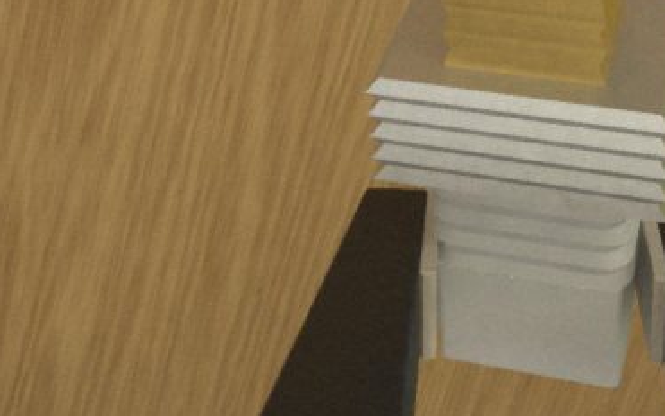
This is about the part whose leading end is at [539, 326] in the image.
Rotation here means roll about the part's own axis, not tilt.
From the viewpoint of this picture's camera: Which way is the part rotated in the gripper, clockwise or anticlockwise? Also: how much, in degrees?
13° clockwise
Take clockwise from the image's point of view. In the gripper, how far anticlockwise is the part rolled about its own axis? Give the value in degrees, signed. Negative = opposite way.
-13
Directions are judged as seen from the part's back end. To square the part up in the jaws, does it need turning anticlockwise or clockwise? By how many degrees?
13° anticlockwise
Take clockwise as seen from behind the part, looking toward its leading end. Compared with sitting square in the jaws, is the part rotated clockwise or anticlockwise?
Clockwise
